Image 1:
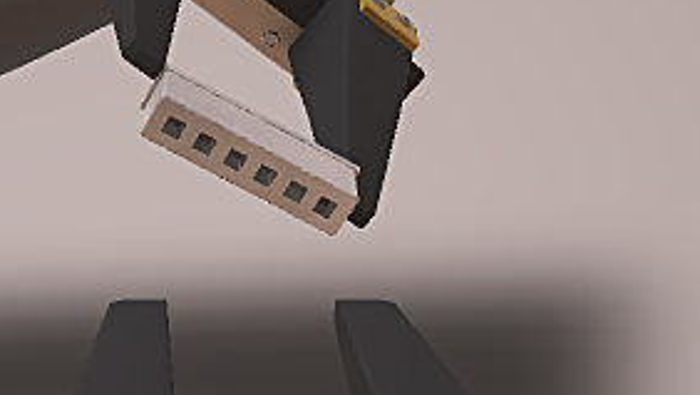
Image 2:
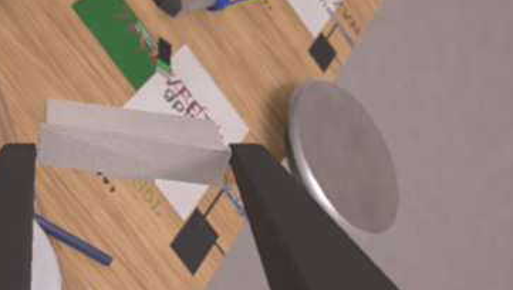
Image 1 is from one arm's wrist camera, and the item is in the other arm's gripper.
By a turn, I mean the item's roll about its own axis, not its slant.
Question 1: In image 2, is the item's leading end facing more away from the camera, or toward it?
Away
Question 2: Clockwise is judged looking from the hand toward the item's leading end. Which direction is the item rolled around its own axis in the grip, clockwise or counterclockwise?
Clockwise
